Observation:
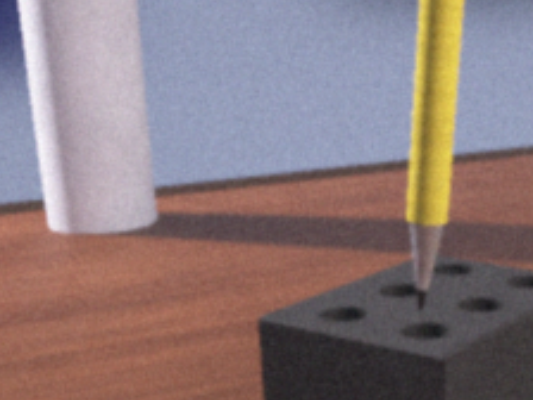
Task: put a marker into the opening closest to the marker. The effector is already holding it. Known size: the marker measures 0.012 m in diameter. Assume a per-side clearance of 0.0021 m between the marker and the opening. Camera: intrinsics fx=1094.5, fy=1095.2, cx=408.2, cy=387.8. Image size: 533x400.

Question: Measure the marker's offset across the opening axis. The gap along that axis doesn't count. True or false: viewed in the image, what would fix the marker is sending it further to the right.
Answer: True
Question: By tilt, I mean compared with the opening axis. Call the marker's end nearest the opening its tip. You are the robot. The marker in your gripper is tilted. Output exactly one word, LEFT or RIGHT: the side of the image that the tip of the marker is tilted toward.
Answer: LEFT
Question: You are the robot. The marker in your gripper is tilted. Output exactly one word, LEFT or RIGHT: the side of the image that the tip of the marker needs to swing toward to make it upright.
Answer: RIGHT
